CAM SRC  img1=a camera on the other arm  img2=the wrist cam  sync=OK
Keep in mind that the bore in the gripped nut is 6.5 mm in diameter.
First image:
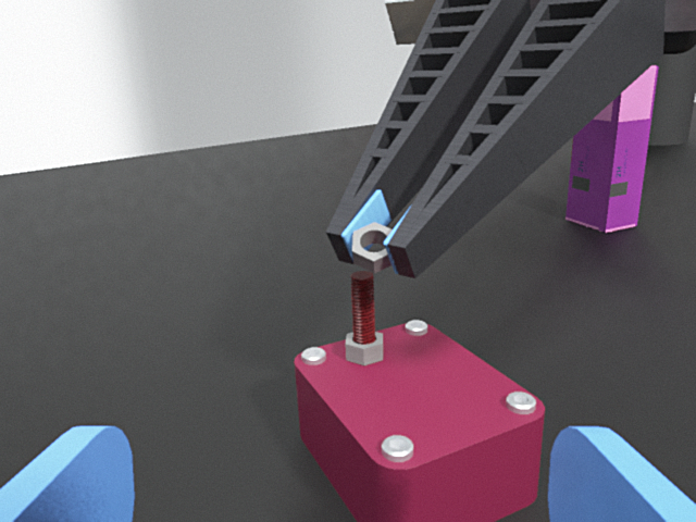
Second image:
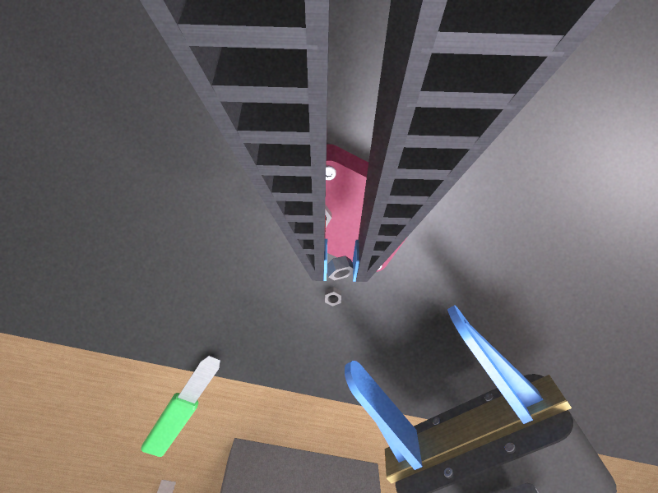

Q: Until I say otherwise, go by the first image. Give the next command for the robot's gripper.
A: Tilt the gripped nut's rear end 34 deg away from the viewer, pivoting on its leading end. Move the gripped nut 3.2 mm to the left and 9.3 mm away from the viewer. Then guide it straight on.
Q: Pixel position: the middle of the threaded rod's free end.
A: (362, 274)
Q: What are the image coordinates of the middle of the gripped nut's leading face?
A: (374, 254)
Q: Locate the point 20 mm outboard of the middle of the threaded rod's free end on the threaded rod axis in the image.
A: (359, 197)
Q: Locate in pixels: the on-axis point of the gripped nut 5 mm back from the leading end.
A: (374, 241)
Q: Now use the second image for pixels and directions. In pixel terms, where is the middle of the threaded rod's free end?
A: (318, 239)
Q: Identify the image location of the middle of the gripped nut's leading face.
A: (337, 262)
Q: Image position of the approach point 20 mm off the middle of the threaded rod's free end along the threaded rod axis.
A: (316, 267)
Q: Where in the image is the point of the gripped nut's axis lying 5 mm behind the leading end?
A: (341, 273)
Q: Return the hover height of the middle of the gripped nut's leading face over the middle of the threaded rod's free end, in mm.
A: 8.6 mm
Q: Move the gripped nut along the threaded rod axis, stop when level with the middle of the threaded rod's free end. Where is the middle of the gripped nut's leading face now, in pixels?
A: (337, 250)
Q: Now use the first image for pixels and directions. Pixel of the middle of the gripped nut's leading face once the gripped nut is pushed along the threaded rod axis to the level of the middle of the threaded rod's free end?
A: (375, 288)
